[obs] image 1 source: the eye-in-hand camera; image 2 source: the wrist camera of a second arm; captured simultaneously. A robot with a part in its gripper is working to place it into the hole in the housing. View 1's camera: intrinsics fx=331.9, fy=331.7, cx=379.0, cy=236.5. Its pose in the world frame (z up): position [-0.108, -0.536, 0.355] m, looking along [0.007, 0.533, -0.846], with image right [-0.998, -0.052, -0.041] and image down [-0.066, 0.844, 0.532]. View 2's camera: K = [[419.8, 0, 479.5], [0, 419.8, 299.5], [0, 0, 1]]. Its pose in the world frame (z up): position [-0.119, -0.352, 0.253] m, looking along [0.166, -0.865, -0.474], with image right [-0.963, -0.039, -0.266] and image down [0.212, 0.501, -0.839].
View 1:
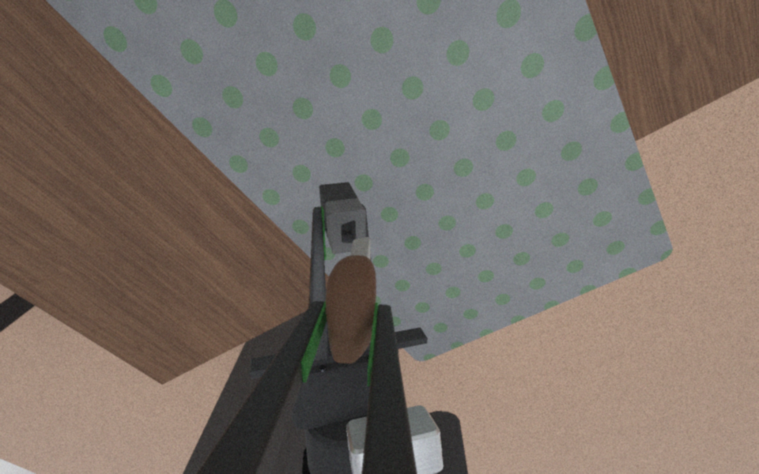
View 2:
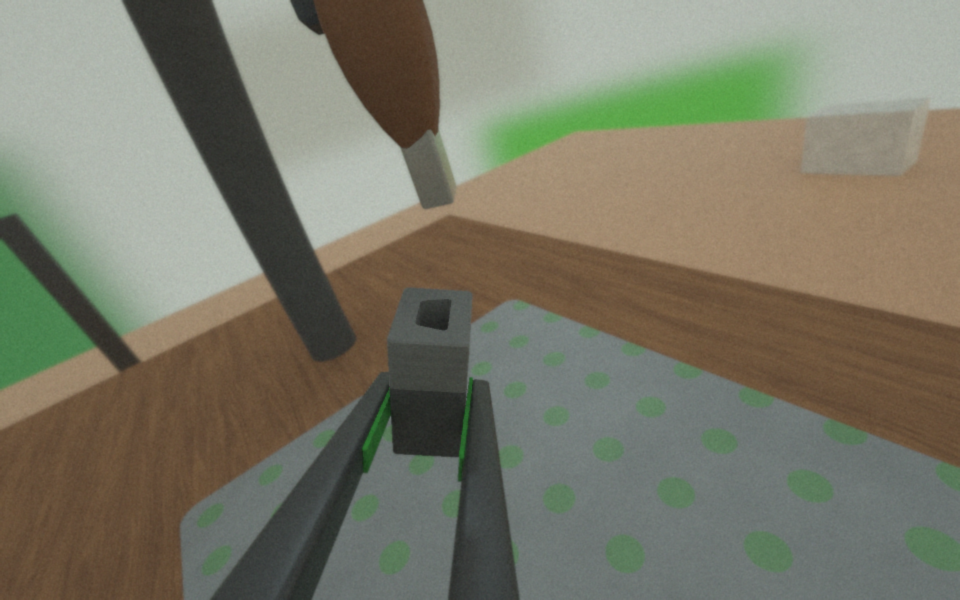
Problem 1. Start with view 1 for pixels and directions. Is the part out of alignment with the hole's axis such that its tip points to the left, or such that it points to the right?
Right
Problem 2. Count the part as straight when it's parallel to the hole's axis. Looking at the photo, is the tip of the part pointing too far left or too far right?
It's pointing too far right.
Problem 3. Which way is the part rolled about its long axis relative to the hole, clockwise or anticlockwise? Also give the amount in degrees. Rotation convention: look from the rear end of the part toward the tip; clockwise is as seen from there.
Anticlockwise, 1 degree
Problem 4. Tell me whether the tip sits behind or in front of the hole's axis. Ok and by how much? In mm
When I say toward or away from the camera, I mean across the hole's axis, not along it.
In front, 6.8 mm
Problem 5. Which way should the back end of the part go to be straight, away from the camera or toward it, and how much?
Away from the camera, 8 degrees.
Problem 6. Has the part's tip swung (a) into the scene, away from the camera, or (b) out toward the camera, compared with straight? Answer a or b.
a
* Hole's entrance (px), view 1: [348, 232]
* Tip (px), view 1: [361, 249]
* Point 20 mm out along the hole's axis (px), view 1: [357, 253]
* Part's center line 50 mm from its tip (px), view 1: [347, 332]
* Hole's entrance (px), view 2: [433, 313]
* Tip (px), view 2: [440, 199]
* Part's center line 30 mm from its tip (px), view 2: [392, 58]
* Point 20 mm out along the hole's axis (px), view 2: [435, 239]
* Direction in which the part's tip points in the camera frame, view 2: [0.28, 0.84, 0.47]
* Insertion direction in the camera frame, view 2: [-0.07, 0.86, 0.50]
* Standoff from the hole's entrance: 27.2 mm
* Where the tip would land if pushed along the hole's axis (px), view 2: [438, 298]
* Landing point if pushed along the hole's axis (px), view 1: [349, 221]
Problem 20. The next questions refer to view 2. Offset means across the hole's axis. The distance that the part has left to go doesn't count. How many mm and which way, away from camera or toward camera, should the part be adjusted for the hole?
7.2 mm toward the camera.
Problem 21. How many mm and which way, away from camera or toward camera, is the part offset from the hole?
7.2 mm away from the camera.
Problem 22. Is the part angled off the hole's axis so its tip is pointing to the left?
No
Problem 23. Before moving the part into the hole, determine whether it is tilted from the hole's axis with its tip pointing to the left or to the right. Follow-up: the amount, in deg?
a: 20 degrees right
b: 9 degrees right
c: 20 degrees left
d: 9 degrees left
a
